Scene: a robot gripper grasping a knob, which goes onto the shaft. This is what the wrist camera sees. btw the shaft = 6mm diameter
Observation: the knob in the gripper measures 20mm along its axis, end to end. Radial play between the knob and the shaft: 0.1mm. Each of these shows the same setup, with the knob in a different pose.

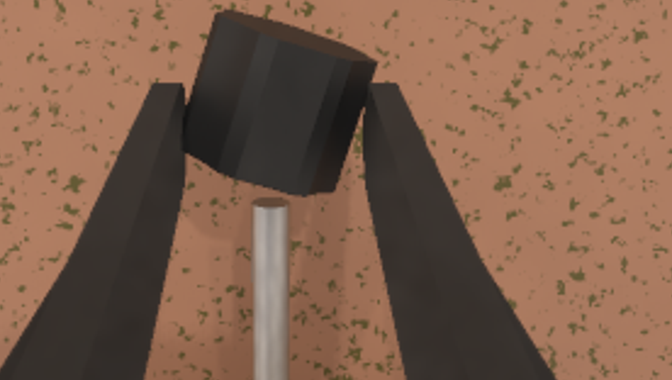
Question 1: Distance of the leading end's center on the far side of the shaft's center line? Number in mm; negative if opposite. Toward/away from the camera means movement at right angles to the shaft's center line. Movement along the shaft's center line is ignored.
-1.8

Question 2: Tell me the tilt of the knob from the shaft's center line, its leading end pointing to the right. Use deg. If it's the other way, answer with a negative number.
-17.7
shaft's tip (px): (270,202)
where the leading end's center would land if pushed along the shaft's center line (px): (255,205)

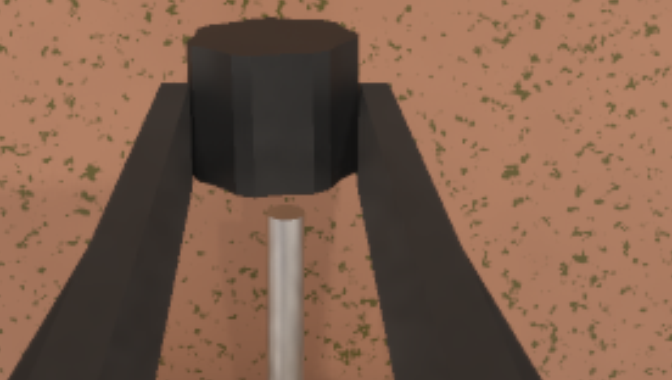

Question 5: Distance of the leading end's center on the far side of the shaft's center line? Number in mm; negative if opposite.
-3.7

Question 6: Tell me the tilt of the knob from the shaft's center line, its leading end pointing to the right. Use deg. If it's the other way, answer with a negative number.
1.2
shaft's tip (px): (285,212)
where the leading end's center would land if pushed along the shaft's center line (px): (275,222)

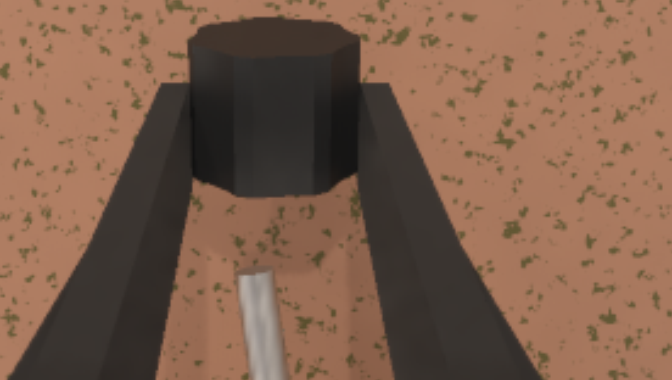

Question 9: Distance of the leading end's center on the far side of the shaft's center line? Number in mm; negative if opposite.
3.3

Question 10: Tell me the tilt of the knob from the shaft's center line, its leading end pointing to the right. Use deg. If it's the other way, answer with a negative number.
-7.4
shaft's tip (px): (253,270)
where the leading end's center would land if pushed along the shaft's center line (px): (287,260)

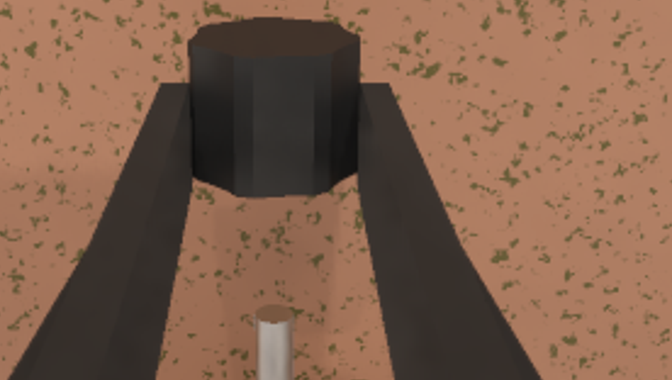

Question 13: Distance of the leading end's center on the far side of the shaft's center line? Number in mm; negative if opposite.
0.0

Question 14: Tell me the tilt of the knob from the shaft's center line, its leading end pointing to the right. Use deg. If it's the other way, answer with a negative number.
0.0
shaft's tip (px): (274,313)
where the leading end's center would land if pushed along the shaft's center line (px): (274,313)

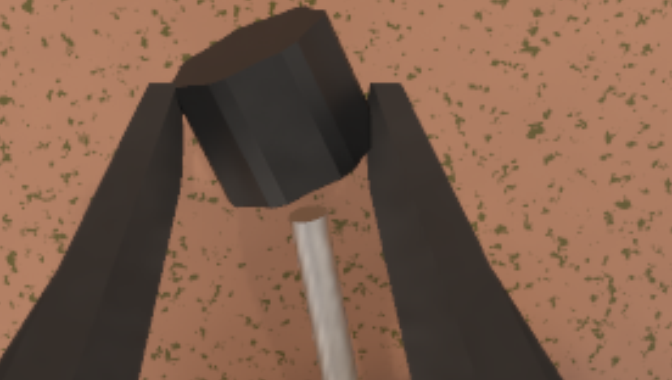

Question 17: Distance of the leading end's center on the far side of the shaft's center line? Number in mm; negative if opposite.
-2.1

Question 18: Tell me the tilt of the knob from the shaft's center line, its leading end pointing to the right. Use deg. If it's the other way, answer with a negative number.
14.1
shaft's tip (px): (307,213)
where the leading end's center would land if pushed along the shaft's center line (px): (314,218)

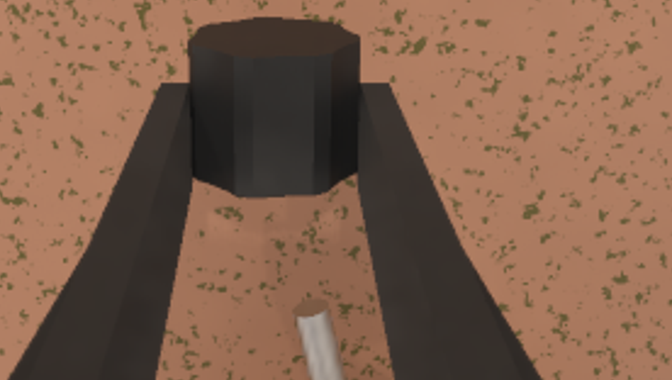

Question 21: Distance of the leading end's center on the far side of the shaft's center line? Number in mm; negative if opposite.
-5.0

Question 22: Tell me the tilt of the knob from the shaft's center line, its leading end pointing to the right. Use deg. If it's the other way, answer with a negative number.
-12.9
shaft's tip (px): (310,307)
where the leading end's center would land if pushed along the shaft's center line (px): (312,322)

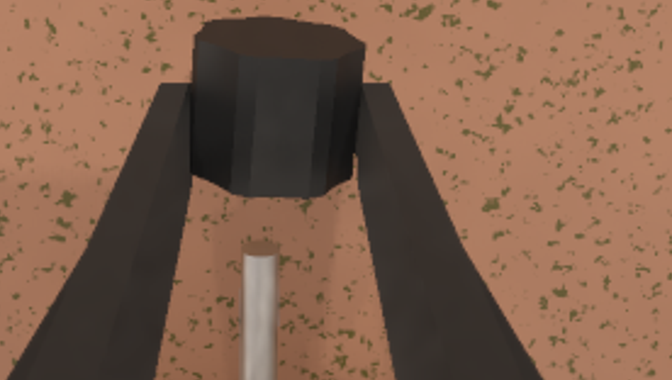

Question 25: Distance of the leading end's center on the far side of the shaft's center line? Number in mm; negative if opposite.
-0.3

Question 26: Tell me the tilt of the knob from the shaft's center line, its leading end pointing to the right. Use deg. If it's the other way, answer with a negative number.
-3.4
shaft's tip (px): (260,248)
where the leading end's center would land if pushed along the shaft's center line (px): (268,249)

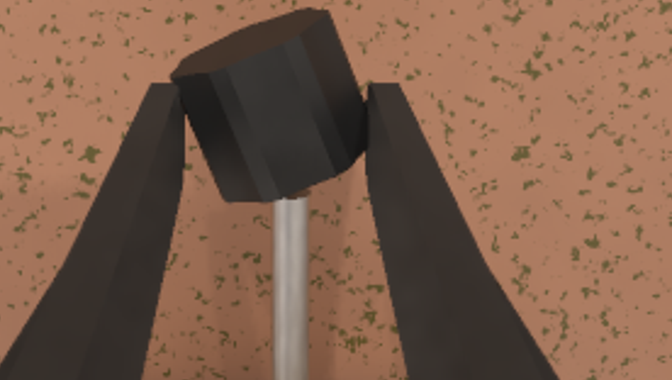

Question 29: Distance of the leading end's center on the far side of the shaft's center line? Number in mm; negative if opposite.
-0.3

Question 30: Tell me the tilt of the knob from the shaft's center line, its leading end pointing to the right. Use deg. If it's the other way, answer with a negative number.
21.8
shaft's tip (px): (291,191)
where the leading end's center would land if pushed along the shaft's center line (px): (299,192)
